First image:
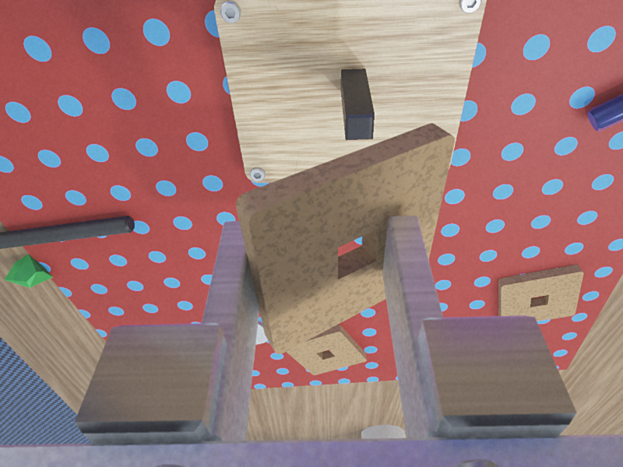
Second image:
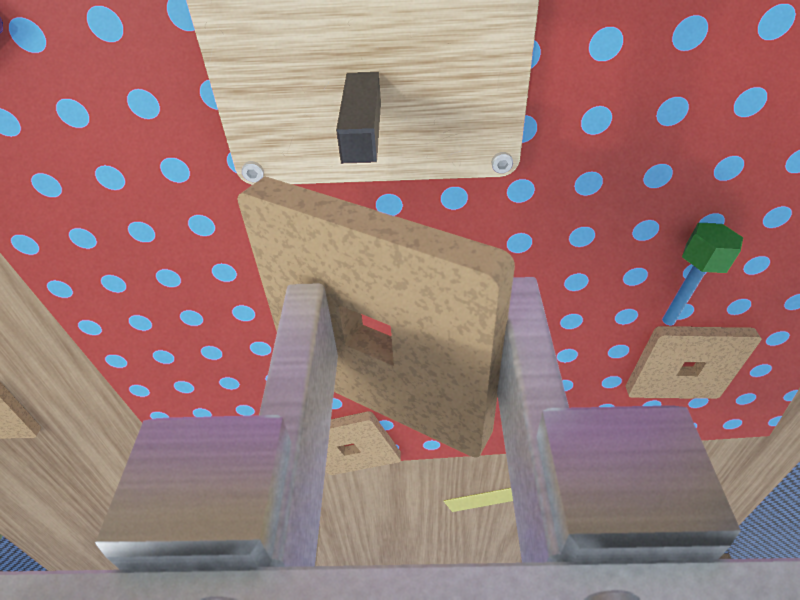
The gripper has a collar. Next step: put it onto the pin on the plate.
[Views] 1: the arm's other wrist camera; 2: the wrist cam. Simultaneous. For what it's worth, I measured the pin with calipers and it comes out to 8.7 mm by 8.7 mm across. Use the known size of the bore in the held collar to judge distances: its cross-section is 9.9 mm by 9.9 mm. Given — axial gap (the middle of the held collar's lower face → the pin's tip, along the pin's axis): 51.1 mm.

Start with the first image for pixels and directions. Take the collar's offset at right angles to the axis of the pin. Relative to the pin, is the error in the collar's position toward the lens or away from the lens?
Toward the lens

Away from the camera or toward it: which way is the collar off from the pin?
toward

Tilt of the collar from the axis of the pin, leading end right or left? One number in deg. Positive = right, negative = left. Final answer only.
-30

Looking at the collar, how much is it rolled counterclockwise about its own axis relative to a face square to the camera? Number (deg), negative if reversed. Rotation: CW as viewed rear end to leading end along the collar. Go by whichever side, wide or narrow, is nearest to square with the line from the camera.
-29
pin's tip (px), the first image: [359, 128]
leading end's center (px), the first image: [343, 238]
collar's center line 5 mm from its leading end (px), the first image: [356, 252]
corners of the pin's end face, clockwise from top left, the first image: [348, 118], [372, 117], [371, 138], [347, 139]
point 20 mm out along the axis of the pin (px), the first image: [365, 166]
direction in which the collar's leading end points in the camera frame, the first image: [-0.50, -0.60, 0.62]
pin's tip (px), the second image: [356, 148]
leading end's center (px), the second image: [384, 314]
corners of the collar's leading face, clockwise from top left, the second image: [258, 172], [517, 252], [492, 436], [304, 351]
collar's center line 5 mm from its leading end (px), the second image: [368, 333]
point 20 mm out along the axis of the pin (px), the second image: [350, 196]
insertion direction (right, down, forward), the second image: [0.00, -0.71, 0.71]
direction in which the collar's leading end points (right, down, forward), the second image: [0.50, -0.62, 0.60]
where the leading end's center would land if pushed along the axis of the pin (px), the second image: [389, 160]
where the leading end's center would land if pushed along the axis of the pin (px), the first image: [335, 119]
